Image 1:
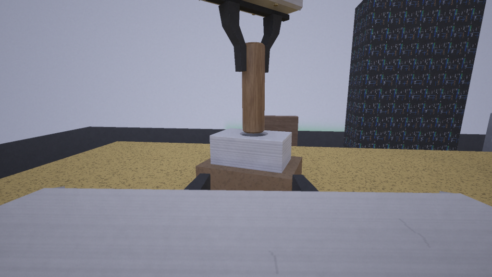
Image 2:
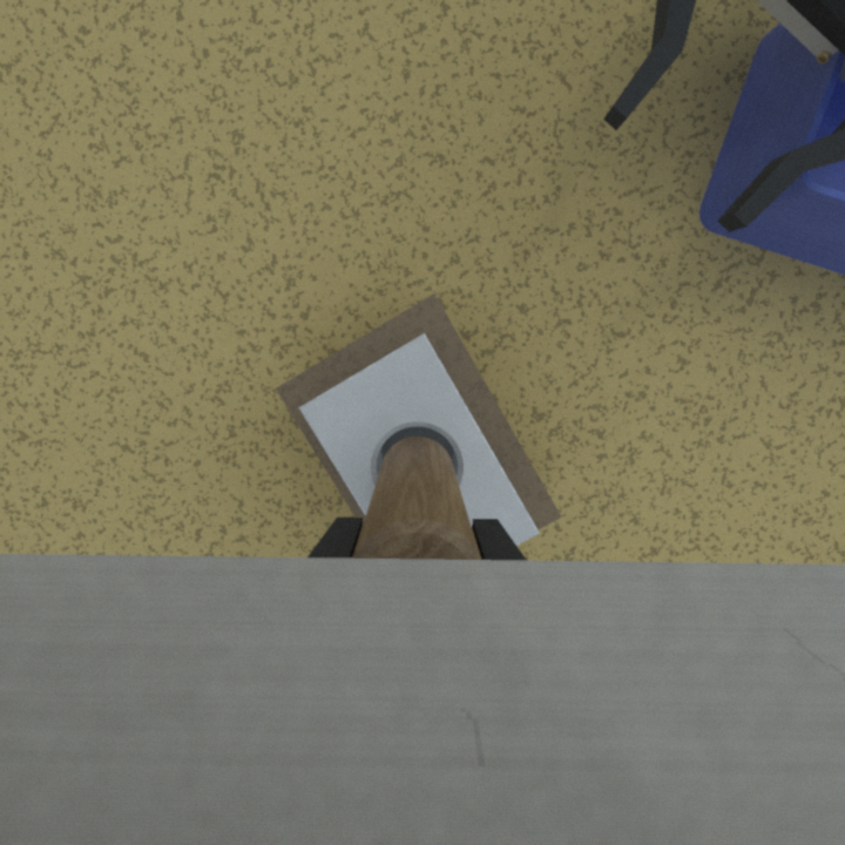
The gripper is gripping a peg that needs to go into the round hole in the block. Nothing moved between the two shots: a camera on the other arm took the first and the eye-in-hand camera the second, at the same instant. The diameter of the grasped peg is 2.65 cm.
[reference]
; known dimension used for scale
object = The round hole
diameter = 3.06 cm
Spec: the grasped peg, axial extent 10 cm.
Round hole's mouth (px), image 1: [253, 133]
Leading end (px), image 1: [253, 131]
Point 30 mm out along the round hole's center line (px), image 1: [253, 108]
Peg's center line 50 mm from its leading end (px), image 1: [253, 89]
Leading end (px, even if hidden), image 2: [417, 471]
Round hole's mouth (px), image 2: [417, 467]
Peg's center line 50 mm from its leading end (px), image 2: [417, 511]
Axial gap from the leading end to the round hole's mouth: 2 mm
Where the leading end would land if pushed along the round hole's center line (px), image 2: [417, 469]
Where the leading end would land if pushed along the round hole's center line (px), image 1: [253, 133]
